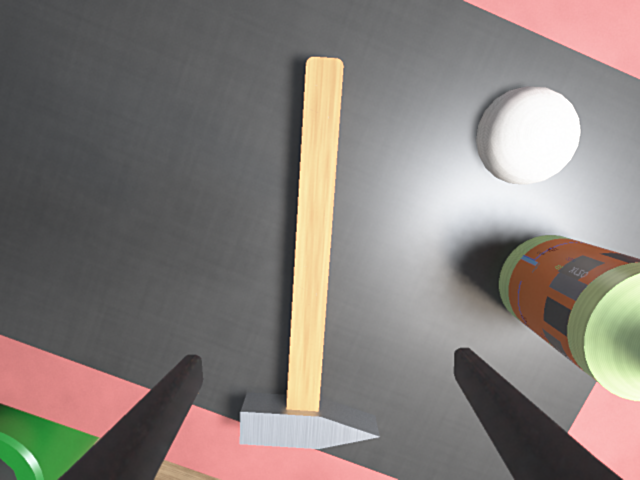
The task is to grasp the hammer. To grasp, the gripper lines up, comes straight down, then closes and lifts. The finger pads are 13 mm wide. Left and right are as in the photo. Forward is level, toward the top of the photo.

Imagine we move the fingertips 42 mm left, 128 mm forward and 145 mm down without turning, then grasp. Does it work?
No.

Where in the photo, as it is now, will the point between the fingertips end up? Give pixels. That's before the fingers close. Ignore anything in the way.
(259, 68)

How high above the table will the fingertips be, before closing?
9 mm

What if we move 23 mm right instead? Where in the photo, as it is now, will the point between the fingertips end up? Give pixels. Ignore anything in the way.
(395, 366)

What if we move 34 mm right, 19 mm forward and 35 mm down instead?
(409, 283)
